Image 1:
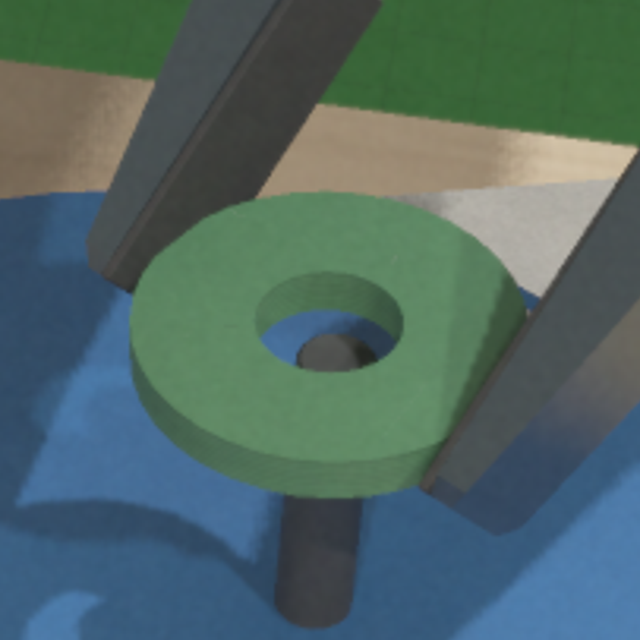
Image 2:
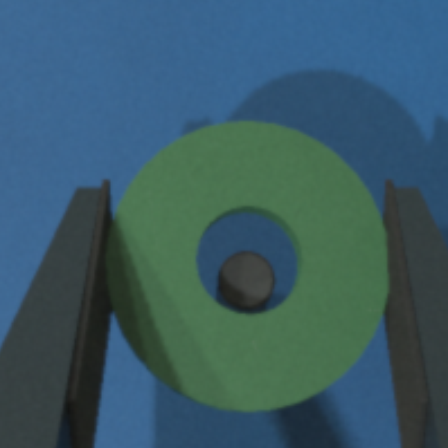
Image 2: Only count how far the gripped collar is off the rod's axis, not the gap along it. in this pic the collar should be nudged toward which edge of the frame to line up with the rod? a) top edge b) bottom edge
b

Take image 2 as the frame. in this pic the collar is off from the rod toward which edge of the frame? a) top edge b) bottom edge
a

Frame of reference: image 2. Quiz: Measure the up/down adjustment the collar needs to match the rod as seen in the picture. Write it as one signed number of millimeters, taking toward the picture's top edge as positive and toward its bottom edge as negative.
-1.6 mm

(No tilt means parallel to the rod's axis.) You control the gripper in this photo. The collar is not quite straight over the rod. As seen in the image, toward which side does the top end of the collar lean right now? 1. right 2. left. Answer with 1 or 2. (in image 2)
1

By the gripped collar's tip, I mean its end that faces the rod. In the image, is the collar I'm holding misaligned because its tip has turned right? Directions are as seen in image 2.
No

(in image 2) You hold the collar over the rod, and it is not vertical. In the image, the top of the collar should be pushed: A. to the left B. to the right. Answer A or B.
A
